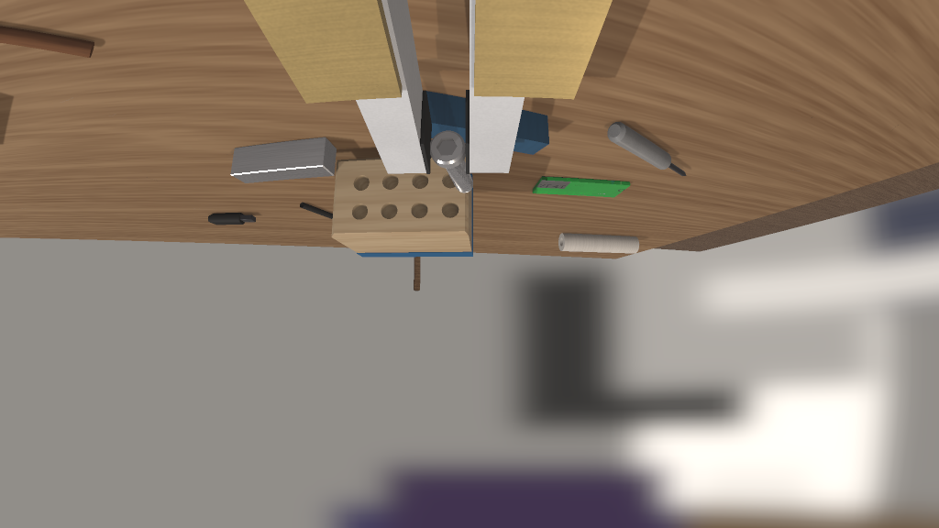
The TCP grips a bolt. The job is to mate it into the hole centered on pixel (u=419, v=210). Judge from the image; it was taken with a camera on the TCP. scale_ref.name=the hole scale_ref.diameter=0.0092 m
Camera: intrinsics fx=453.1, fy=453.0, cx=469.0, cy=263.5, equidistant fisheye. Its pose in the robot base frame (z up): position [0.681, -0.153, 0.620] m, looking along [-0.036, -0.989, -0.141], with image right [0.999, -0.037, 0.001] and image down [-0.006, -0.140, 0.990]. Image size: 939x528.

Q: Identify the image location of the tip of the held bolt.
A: (464, 184)

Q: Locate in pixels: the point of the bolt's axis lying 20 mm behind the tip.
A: (458, 171)

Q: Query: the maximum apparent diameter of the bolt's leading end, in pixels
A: 17 px

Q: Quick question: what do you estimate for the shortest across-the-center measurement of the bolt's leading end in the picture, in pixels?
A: 16 px

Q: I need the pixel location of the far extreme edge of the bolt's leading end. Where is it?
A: (461, 177)

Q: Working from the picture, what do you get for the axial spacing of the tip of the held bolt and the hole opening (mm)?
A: 45 mm

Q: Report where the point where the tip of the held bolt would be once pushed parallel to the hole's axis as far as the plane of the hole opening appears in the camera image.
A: (468, 210)

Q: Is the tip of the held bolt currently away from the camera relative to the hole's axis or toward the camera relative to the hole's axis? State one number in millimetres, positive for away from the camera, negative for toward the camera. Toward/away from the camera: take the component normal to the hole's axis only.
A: -10

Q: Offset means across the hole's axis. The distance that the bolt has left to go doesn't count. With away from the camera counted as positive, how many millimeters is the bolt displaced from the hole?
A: -10 mm

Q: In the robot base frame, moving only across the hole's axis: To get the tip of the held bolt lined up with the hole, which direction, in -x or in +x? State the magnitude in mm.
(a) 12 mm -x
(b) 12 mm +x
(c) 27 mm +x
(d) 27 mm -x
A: d

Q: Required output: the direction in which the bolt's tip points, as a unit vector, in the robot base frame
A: [0.08, -1.00, -0.05]

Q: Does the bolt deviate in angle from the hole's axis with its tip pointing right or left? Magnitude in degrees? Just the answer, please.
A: right, 5 deg

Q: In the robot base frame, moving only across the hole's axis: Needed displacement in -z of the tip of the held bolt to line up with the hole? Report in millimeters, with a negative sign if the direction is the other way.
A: +1

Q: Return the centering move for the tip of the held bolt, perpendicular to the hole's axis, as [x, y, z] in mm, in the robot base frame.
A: [-26.7, 0.0, -0.7]

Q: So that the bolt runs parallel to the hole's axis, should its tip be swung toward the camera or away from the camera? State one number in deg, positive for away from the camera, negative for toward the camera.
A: -1

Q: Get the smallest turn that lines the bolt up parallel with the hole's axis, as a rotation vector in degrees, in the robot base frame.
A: [-3, 0, -4]

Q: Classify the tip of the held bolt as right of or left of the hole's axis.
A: right

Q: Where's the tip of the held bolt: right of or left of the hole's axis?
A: right
